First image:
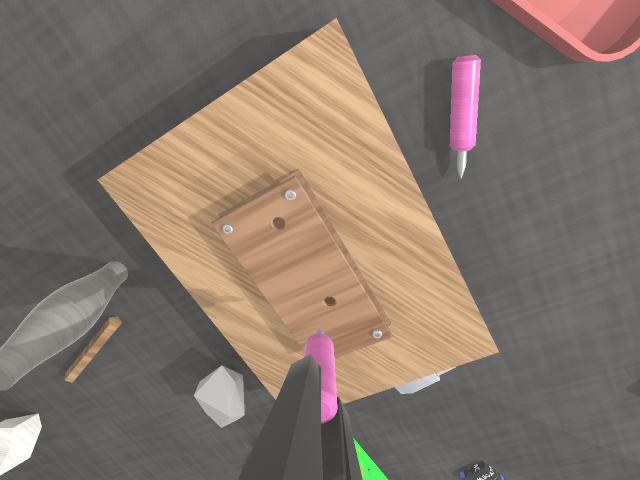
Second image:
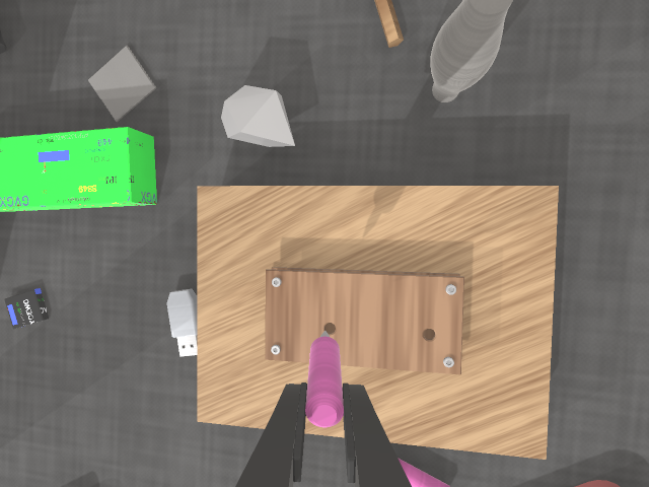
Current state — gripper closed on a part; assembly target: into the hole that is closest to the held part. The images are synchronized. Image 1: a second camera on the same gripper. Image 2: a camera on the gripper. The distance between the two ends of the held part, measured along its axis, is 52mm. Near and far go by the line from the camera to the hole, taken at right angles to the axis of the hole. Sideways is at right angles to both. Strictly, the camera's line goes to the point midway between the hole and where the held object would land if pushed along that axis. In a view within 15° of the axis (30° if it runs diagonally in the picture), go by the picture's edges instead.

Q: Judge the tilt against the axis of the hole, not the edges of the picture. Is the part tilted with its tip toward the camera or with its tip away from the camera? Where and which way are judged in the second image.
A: It's tilted 5° with its tip toward the camera.
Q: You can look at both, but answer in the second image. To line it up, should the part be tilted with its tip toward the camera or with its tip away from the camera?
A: Tilt it 5° with its tip away from the camera.
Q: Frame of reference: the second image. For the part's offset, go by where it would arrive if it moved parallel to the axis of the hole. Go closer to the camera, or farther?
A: Farther.
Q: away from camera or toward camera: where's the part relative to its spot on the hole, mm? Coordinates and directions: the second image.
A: toward camera, 3.3 mm
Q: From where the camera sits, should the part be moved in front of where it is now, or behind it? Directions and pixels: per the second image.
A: behind
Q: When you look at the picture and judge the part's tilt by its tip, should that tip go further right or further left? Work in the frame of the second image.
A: The tip should go further right.
